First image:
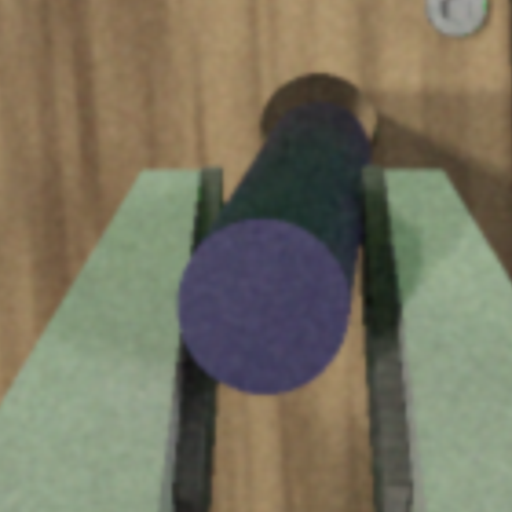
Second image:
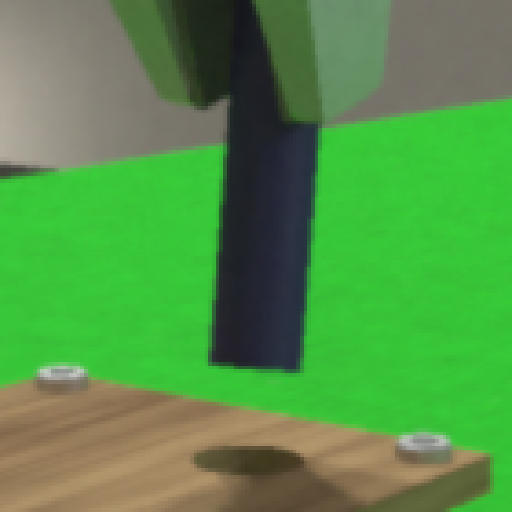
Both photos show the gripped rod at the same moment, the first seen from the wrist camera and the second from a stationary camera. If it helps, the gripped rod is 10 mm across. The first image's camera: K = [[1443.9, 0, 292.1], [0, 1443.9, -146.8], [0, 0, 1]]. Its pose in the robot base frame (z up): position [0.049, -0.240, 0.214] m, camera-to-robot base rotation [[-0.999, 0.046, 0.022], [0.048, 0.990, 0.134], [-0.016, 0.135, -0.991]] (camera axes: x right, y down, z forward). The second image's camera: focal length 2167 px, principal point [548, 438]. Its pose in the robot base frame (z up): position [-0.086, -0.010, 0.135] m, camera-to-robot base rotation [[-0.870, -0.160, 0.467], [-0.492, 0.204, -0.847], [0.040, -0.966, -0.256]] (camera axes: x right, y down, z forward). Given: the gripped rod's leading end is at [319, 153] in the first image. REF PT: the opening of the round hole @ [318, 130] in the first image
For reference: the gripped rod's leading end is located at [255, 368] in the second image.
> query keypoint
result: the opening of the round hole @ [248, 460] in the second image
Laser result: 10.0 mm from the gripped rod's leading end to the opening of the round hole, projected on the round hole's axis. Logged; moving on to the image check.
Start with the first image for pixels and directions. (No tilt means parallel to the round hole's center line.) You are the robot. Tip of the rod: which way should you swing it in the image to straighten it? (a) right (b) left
b

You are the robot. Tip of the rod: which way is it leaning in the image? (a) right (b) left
a

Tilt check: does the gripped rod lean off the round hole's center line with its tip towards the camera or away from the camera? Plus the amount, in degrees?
away, 11°

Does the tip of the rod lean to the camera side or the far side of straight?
It leans to the far side, by 11°.

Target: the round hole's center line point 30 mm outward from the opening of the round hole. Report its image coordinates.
[319, 249]

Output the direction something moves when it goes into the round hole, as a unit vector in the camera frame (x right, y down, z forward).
[0.02, -0.14, 0.99]

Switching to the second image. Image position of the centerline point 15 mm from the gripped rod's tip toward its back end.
[265, 227]

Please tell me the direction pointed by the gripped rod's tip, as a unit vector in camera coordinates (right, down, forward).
[-0.09, 0.99, 0.07]

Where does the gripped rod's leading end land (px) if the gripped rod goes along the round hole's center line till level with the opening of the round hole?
[254, 458]

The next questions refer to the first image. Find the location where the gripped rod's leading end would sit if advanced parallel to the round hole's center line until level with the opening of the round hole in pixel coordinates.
[318, 120]

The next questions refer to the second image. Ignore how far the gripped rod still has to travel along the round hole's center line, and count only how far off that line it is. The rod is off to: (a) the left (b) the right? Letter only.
b
